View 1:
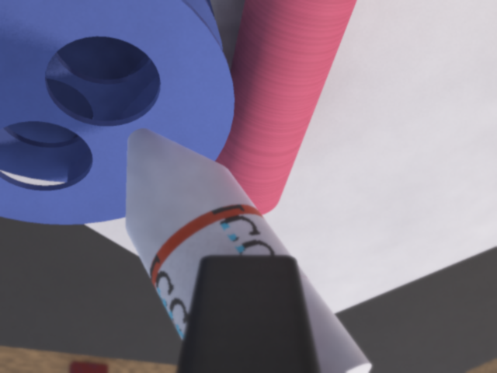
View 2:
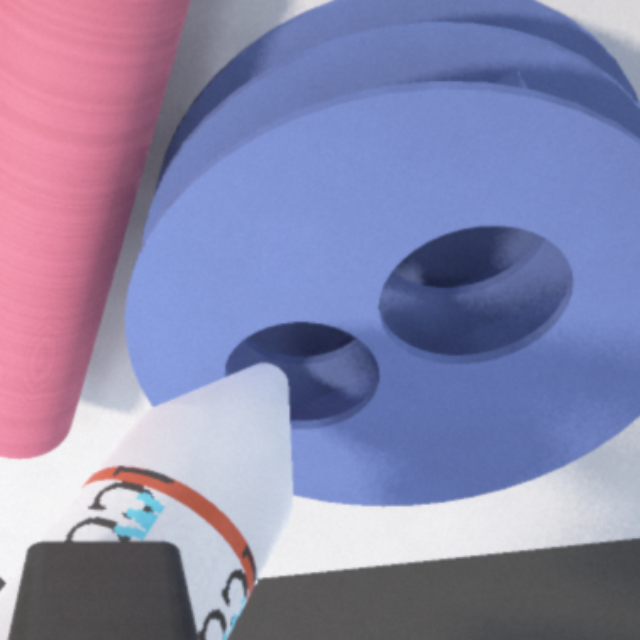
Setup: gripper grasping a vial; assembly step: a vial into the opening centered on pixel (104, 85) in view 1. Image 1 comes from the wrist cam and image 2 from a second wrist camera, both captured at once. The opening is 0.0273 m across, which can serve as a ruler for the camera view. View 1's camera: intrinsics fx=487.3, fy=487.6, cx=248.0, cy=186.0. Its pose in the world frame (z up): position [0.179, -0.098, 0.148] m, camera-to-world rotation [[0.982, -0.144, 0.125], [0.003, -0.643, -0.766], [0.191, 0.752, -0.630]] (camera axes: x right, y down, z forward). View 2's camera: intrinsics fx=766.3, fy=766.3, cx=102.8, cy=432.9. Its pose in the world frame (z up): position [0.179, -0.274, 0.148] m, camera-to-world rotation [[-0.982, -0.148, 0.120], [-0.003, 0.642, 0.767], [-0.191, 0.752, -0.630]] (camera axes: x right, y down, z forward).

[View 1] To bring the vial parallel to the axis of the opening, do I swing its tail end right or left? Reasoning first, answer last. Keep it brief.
Tip at (140, 138)
30 mm back along its center line: (194, 225)
If it were straight, that would be at (147, 236)
The difference has a component of 47.8 px right
At about 4.7 px/mm, that's 47.8 / 4.7 = 10.2 mm
Its tail end leans asin(10.2 / 30) = 20° that way, so its tip points left
=> Left

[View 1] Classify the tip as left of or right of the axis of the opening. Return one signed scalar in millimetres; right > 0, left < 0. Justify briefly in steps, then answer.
Tip at (140, 138), opening at (104, 85)
Gap along the axis ≈ 10.6 mm
Pushed straight in, it lands at (138, 110)
Its miss has a component of 32.2 px right
Scale that way ≈ 4.04 px/mm
Offset = 32.2 / 4.04 = 8.0 mm
=> 8.0

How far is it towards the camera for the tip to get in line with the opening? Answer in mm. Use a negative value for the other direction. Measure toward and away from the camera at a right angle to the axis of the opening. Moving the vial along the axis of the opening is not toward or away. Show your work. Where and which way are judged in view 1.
View 1: tip at (140, 138), opening at (104, 85)
View 2: tip at (268, 379), opening at (299, 379)
Let g be the gap along the axis, d the offset away from view 1's camera, and s the offset to the right in view 1
s ≈ 8.0 mm
In view 1 it looks 12.7 mm out along the axis: 0.61 g + 0.79 d - 0.04 s = 12.7
In view 2 it looks 0.1 mm out along the axis: 0.71 g - 0.67 d - 0.23 s = 0.1
Solving: g = 10.6 mm, d = 8.3 mm
=> 8.3
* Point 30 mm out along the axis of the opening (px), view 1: (105, 174)
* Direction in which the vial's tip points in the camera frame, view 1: [-0.51, -0.68, 0.52]
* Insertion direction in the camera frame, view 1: [-0.19, -0.75, 0.63]
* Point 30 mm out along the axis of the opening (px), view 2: (294, 515)
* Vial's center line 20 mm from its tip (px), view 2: (217, 459)
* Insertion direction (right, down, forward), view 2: [0.19, -0.75, 0.63]
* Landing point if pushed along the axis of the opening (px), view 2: (272, 336)
